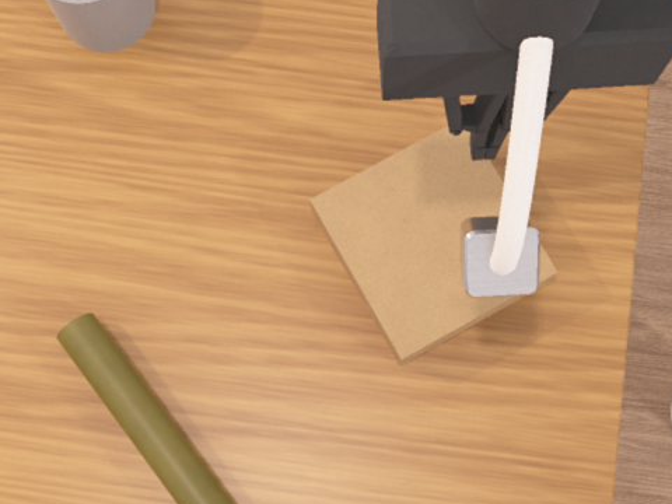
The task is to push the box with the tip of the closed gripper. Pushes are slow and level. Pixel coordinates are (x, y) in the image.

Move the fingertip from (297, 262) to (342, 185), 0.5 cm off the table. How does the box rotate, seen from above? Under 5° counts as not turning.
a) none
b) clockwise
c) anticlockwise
b
